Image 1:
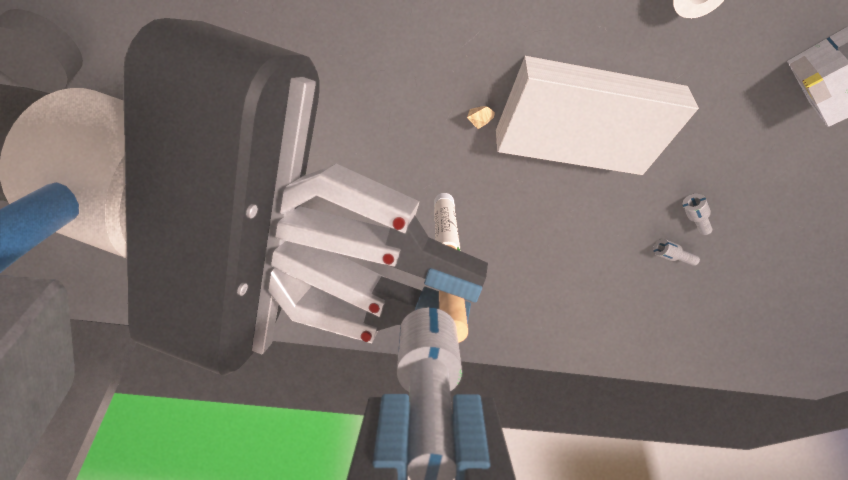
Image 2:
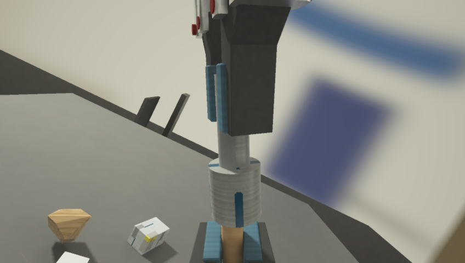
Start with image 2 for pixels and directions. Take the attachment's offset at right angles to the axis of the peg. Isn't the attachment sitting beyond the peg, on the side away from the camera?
No
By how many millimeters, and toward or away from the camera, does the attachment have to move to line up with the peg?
9 mm away from the camera.
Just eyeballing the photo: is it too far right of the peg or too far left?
It's too far right.
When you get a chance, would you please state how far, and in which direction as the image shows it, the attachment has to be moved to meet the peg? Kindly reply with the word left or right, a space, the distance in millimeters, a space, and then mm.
left 2 mm
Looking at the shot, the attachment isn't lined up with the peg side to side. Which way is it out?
Right
